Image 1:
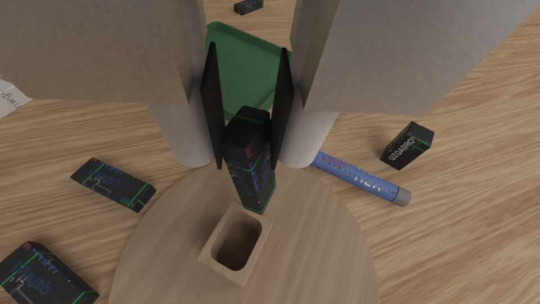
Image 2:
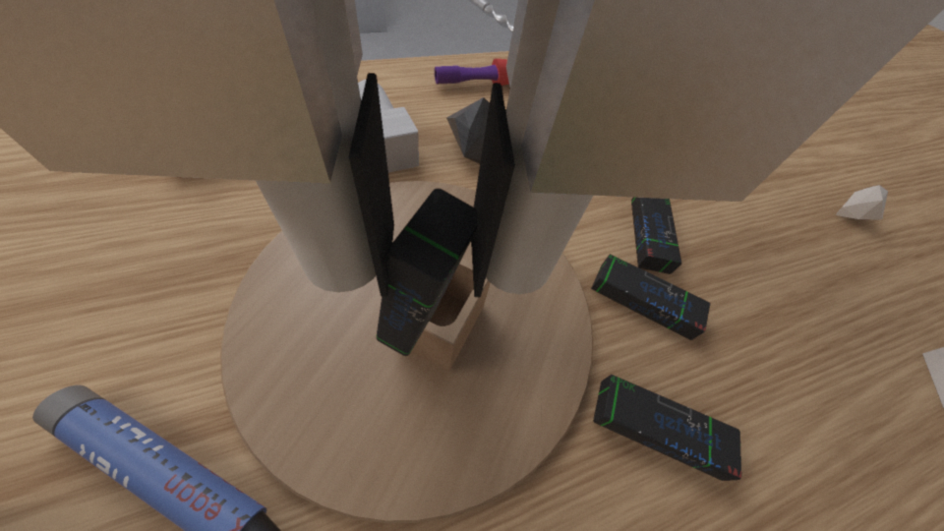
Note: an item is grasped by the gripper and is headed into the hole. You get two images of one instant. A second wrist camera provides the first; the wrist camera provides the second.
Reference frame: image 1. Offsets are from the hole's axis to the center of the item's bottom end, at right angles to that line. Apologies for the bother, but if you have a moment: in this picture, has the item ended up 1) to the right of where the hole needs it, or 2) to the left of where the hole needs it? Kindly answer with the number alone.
1

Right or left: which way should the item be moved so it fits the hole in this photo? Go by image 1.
left

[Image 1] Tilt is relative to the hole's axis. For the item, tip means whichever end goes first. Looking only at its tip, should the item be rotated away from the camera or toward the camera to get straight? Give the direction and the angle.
Away from the camera, 5°

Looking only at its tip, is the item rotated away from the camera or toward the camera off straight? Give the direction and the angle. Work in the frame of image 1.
Toward the camera, 5°

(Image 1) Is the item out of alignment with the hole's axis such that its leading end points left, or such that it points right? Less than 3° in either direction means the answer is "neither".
right

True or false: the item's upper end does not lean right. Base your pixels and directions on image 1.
true

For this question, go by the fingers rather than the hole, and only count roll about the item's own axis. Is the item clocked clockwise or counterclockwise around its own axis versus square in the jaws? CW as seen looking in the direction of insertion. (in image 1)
clockwise

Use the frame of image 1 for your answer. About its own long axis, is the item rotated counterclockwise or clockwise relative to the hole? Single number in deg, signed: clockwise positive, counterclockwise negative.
-1

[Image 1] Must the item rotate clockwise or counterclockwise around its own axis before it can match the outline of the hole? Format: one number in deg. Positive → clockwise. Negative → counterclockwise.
1

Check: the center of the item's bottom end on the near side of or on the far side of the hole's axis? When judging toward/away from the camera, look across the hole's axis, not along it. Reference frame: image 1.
far side

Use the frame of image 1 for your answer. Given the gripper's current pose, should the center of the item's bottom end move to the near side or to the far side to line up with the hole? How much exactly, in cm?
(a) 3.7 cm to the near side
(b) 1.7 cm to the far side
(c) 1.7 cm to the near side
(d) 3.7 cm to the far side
c
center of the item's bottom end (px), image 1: [260, 195]
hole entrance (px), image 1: [237, 238]
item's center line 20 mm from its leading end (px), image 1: [254, 172]
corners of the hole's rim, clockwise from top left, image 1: [234, 207], [265, 223], [240, 275], [205, 255]
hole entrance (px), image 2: [442, 289]
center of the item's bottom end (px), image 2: [406, 322]
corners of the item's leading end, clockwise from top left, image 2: [406, 290], [437, 307], [407, 358], [373, 339]
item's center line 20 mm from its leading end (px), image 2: [417, 292]
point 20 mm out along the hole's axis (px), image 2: [445, 253]
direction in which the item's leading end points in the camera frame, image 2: [-0.27, 0.47, 0.84]
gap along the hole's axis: 1.0 cm
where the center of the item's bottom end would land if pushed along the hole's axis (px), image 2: [408, 337]
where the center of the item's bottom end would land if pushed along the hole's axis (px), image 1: [258, 203]

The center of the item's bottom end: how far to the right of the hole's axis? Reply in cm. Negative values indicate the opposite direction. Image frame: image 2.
-1.0
